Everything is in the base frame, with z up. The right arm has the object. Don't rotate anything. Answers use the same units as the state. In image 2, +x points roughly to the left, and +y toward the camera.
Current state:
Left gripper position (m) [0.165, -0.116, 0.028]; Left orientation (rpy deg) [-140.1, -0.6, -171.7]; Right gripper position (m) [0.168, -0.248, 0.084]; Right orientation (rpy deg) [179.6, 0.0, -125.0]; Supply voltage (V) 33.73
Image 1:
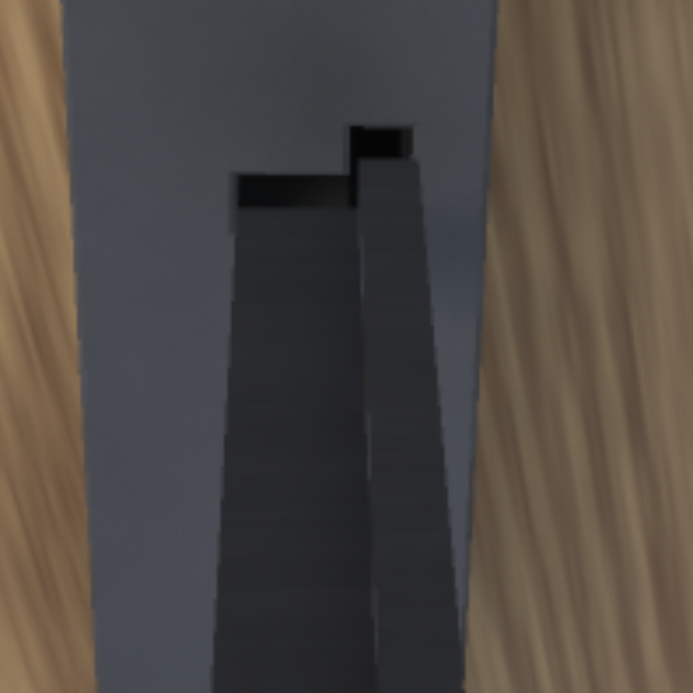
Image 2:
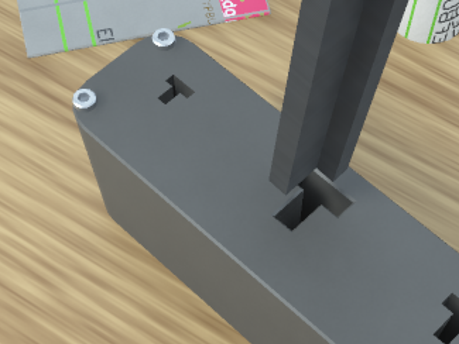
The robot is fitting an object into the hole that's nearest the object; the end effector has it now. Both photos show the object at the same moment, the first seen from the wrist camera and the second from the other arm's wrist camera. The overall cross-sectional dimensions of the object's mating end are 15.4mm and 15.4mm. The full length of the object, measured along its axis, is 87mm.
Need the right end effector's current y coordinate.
-0.248 m
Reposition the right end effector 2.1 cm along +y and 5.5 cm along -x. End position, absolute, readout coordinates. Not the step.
[0.113, -0.227, 0.084]
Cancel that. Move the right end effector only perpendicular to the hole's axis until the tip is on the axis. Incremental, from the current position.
[-0.002, 0.002, 0.000]
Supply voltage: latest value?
33.73 V
